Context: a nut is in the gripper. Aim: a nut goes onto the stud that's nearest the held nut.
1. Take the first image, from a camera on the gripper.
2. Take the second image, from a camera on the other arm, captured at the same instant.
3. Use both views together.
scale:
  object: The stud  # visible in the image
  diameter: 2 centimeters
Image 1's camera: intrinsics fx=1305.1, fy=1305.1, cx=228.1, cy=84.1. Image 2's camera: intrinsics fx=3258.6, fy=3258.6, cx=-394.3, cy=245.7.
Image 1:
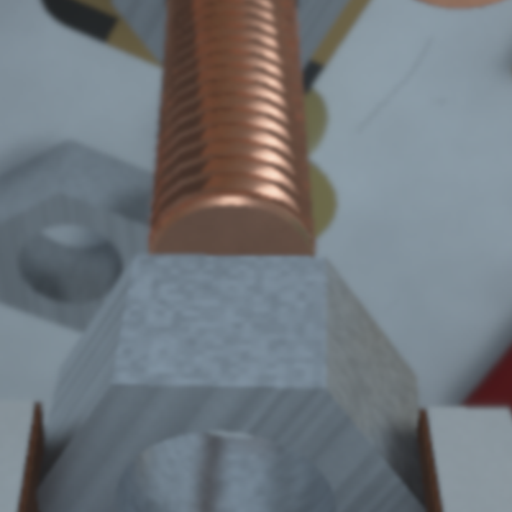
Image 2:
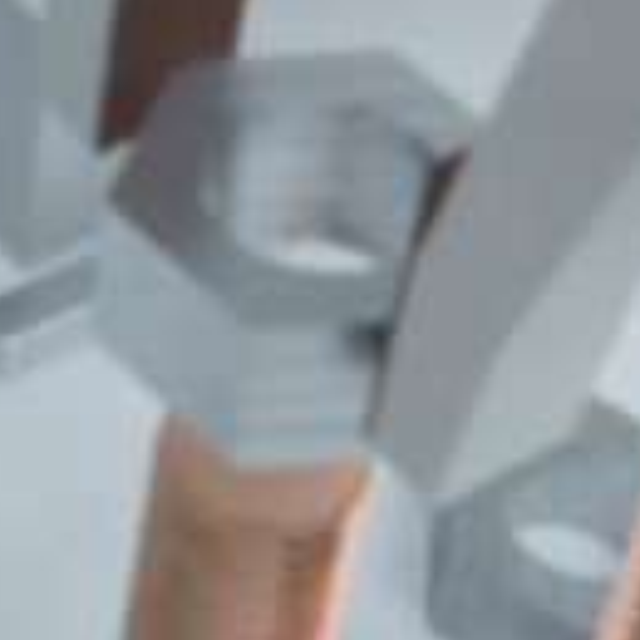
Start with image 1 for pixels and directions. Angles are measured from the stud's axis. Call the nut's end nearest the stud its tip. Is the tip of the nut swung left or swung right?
It's swung right.
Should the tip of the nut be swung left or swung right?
It should be swung left.
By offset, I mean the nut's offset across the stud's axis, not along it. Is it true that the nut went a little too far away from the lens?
No
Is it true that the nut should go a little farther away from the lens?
Yes
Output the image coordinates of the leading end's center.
(236, 370)
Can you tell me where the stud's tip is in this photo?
(231, 265)
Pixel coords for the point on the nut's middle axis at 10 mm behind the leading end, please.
(230, 446)
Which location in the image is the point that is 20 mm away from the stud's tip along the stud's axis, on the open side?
(231, 398)
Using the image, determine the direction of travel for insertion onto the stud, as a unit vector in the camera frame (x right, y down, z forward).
[0.00, -0.57, 0.82]
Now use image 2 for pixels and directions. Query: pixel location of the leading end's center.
(302, 323)
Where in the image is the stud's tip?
(265, 445)
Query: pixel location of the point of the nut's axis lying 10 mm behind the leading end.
(314, 242)
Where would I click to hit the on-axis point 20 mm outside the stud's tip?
(296, 301)
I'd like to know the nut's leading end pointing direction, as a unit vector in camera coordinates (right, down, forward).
[0.05, 0.71, 0.71]
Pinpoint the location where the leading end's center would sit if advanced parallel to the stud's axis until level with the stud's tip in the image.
(276, 445)
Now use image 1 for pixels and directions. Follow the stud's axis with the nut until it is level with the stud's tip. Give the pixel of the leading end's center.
(236, 259)
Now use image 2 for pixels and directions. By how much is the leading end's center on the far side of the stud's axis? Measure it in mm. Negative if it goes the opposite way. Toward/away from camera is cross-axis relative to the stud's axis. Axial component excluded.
0.3
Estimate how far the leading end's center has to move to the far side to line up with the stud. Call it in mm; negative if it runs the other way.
-0.3
